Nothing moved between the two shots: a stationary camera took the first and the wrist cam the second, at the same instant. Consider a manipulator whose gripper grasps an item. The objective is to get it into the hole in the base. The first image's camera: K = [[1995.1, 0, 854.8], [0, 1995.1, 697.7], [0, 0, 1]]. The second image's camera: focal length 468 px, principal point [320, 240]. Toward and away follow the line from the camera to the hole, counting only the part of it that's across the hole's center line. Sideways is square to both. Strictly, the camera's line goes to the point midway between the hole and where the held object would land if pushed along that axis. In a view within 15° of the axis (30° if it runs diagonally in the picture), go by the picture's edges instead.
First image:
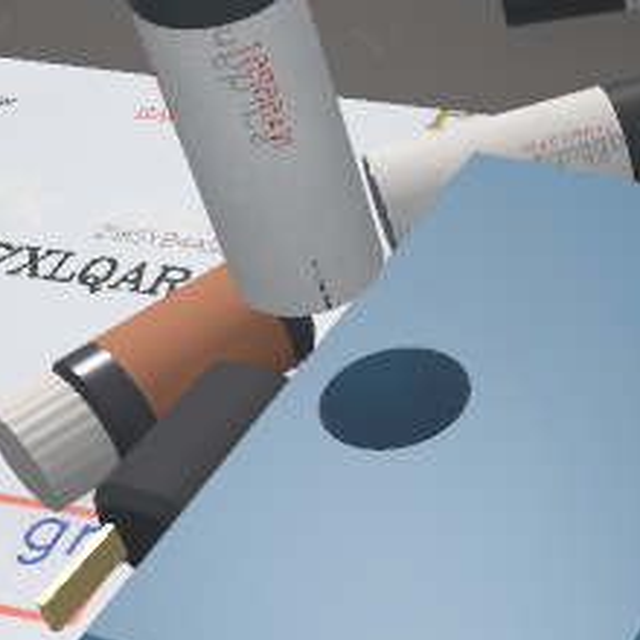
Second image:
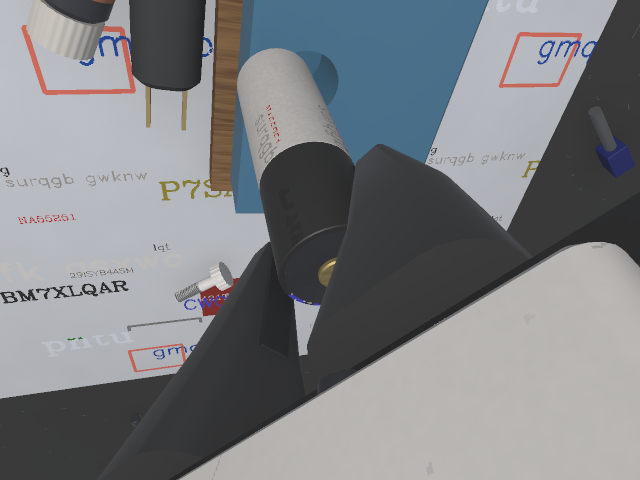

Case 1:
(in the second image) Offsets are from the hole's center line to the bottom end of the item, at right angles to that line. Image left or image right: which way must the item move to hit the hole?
Image right

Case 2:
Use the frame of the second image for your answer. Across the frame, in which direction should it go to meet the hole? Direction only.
right

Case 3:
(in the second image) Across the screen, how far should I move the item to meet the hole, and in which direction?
8.4 mm to the right

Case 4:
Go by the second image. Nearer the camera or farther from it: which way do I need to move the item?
Farther from it.

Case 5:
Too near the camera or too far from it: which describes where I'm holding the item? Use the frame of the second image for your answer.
Too near the camera.

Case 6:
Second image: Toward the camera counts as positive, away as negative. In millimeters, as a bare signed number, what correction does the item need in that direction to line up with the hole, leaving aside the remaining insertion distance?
-11.6
